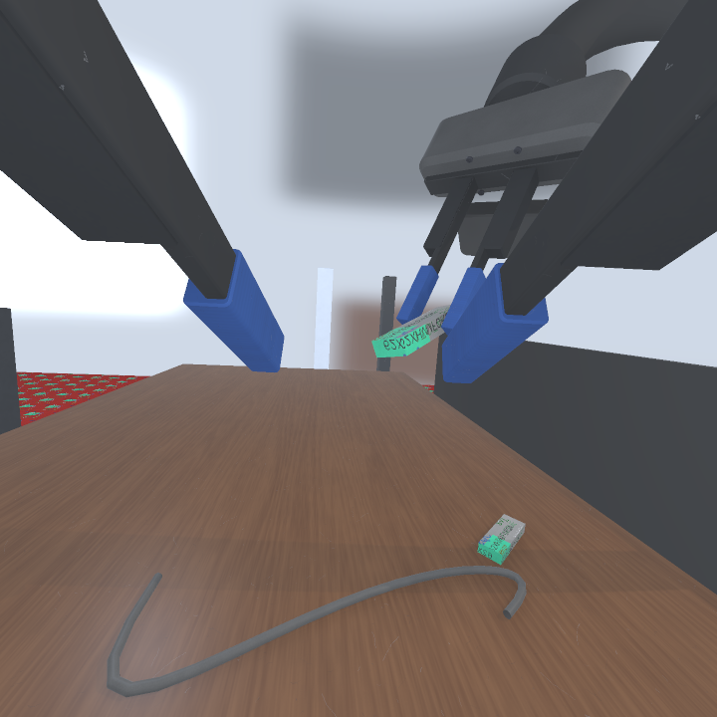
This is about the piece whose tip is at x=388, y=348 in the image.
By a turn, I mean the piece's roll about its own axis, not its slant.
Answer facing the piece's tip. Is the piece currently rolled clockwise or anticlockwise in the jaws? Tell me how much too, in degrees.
17° anticlockwise
